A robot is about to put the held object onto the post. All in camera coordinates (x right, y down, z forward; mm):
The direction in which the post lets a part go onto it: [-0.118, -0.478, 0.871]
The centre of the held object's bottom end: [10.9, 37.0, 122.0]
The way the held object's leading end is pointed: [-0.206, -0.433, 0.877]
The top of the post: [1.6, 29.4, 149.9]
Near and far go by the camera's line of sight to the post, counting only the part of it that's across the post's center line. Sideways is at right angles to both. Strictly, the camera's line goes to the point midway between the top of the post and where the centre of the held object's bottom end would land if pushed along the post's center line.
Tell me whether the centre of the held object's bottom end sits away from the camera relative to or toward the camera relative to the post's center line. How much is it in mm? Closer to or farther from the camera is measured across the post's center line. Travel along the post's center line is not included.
Toward, 5.4 mm
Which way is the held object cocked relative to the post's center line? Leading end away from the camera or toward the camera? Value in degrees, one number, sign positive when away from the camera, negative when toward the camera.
1
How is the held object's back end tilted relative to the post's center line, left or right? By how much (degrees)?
Right, 5°
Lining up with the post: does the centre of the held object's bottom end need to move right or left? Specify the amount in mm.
Left, 7.0 mm
